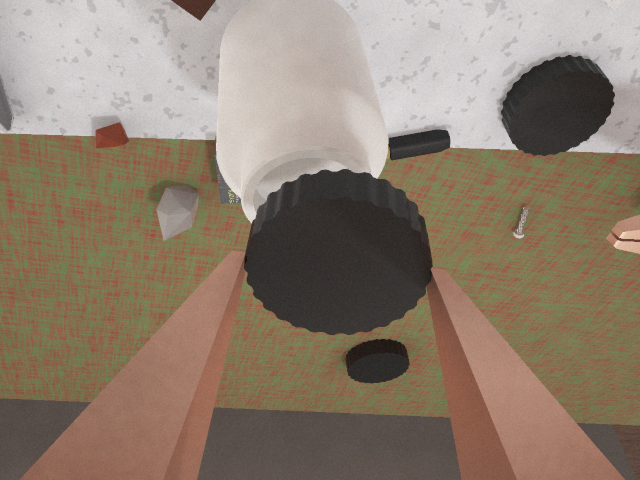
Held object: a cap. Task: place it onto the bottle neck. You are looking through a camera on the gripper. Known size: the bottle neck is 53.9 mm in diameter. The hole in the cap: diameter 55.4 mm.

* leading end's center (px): (338, 243)
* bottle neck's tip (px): (308, 200)
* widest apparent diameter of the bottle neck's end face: 129 px
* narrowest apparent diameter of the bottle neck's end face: 91 px
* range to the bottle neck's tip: 22.5 cm
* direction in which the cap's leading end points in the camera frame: [0.04, -0.64, 0.77]
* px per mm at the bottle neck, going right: 2.5
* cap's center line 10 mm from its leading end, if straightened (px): (341, 267)
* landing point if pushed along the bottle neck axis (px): (327, 169)
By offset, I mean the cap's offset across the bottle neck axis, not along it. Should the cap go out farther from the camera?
Yes
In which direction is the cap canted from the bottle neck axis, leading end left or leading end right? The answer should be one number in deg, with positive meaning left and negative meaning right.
-7
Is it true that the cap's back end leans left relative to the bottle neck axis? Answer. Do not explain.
yes
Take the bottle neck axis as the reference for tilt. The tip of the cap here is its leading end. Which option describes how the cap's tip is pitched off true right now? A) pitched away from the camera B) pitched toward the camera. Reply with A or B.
A
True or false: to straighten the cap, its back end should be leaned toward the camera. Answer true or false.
false
